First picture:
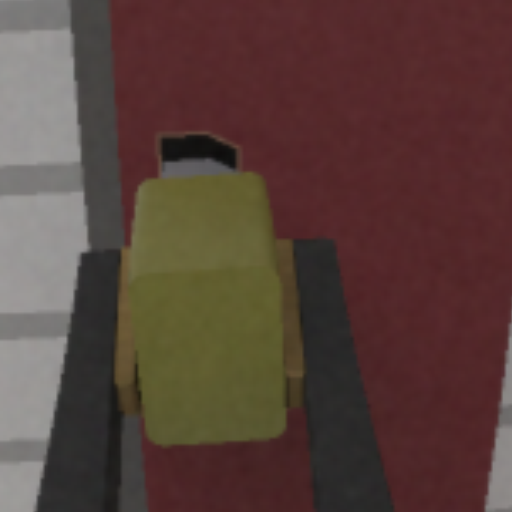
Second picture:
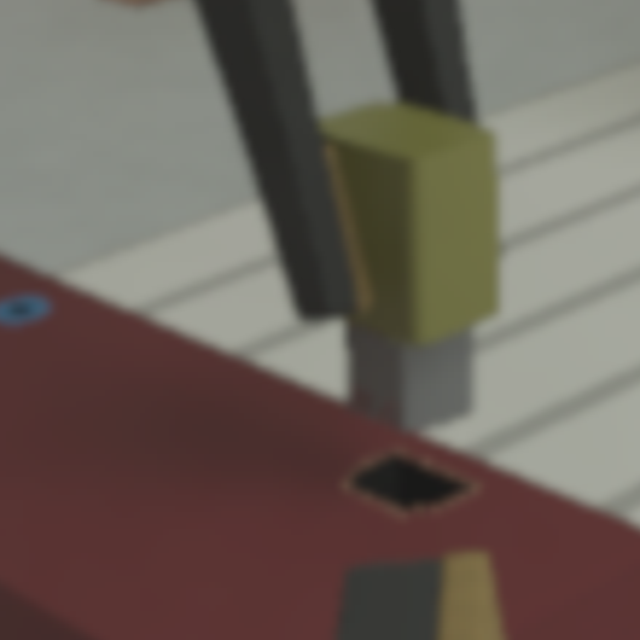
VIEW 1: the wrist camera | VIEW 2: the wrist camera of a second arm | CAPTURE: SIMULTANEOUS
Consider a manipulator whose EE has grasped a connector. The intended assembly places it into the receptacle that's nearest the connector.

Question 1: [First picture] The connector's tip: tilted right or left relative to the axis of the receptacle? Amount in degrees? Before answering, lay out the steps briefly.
Tip at [205, 210]
30 mm back along its center line: [208, 319]
If it were straight, that would be at [224, 319]
The difference has a component of 15.3 px left
At about 8.75 px/mm, that's 15.3 / 8.75 = 1.7 mm
Its rear end leans asin(1.7 / 30) = 3° that way, so its tip points right
Answer: Right, 3°
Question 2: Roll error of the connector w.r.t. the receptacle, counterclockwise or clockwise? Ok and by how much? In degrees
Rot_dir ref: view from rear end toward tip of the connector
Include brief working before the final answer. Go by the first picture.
Across its tip, its midline runs from [167, 213] to [242, 208]
Matched to the receptacle, that would run from [167, 212] to [243, 209]
So it's rolled about 2° counterclockwise
Answer: Counterclockwise, 2°
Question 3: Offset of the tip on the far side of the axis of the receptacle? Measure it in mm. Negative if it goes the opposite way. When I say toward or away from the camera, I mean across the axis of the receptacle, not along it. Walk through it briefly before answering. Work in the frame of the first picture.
The first picture: tip at [205, 210], receptacle at [200, 186]
The second picture: tip at [404, 409], receptacle at [405, 484]
Let g be the gap along the axis, d the offset away from the first picture's camera, and s the offset to the right in the first picture
s ≈ 0.2 mm
In the first picture it looks 3.6 mm out along the axis: 0.4 g + 0.92 d = 3.6
In the second picture it looks 9.8 mm out along the axis: 0.89 g + 0.31 d - 0.34 s = 9.8
Solving: g = 11.5 mm, d = -1.1 mm
Answer: -1.1
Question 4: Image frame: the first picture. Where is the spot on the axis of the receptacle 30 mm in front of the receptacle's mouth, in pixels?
[216, 279]
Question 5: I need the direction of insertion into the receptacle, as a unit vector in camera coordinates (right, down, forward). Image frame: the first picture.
[-0.11, -0.40, 0.91]
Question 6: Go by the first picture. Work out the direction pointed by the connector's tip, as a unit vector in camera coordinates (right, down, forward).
[-0.05, -0.40, 0.92]
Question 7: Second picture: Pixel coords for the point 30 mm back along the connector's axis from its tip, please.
[398, 194]
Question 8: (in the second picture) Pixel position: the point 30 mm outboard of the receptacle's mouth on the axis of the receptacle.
[388, 279]
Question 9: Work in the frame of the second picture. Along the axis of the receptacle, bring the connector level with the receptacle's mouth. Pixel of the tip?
[410, 486]
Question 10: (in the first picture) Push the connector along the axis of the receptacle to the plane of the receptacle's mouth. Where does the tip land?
[199, 179]
